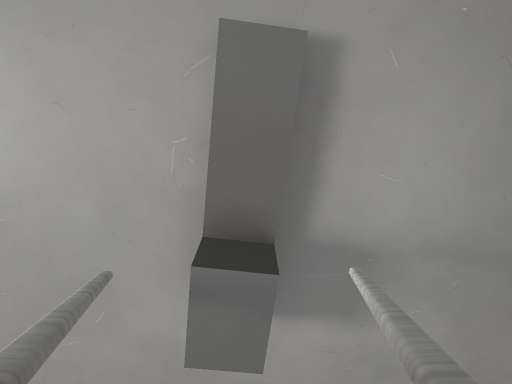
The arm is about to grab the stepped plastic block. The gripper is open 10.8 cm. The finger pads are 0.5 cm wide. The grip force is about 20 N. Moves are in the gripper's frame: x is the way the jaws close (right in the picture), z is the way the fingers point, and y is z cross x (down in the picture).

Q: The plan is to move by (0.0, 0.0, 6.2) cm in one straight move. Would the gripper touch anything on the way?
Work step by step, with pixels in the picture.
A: Path of the gripper's tip: (231, 272) to (238, 220)
Height above the table: 3.2 cm to -3.0 cm
After 3.2 cm, a finger hits the table at (133, 240).
Answer: Yes

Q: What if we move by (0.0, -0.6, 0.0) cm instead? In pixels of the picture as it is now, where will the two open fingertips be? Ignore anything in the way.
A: (110, 263) and (350, 260)

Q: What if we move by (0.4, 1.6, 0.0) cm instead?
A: (127, 304) and (355, 300)

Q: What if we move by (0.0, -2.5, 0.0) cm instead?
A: (103, 223) and (354, 220)
